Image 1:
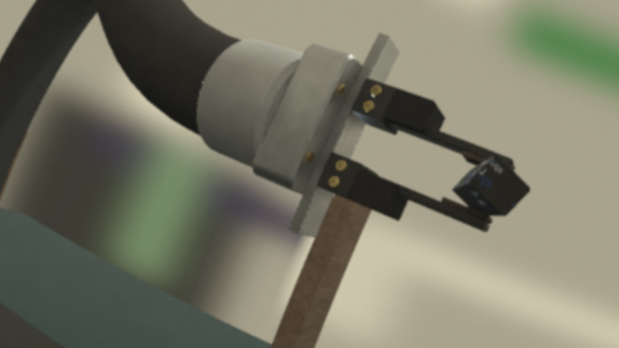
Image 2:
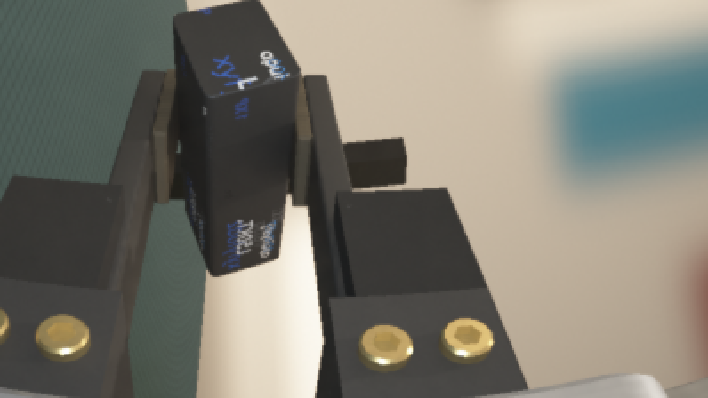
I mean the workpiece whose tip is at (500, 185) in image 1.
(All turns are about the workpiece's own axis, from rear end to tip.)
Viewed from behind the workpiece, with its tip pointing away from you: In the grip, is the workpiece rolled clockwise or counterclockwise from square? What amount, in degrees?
Counterclockwise, 20.6 degrees
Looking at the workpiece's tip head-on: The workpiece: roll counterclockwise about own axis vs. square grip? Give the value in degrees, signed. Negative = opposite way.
-20.6
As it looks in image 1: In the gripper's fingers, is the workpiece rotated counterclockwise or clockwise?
Clockwise
